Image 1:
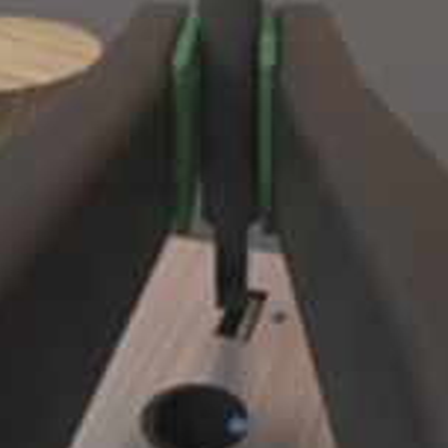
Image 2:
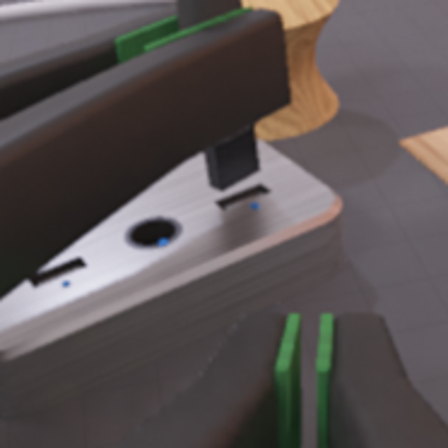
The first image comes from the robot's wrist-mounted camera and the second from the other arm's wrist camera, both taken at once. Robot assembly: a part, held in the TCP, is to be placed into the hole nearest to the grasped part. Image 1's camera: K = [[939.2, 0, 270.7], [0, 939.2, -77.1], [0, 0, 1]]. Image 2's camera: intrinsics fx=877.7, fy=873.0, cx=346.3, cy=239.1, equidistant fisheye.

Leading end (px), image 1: (233, 286)
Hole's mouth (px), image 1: (242, 312)
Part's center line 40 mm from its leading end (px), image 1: (231, 8)
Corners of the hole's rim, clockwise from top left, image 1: (236, 285), (270, 291), (249, 342), (212, 335)
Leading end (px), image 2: (235, 179)
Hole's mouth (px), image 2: (242, 196)
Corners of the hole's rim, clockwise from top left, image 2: (212, 201), (261, 182), (272, 191), (223, 211)
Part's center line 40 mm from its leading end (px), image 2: (210, 7)
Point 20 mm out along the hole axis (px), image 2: (232, 117)
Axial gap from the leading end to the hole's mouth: 4.2 mm
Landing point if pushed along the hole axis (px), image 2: (237, 195)
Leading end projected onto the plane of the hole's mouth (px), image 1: (231, 313)
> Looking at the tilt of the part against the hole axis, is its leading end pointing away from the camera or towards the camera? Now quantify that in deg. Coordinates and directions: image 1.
Towards, 1°
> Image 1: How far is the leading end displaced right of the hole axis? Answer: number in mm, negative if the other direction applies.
-1.5
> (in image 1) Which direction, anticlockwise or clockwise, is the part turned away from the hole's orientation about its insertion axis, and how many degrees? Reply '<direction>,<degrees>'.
anticlockwise,13
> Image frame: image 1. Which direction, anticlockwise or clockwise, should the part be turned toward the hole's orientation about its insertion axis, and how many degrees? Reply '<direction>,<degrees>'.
clockwise,13
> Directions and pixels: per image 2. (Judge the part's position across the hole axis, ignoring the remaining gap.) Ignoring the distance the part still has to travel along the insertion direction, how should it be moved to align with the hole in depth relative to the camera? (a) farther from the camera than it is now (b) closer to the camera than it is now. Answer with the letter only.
b
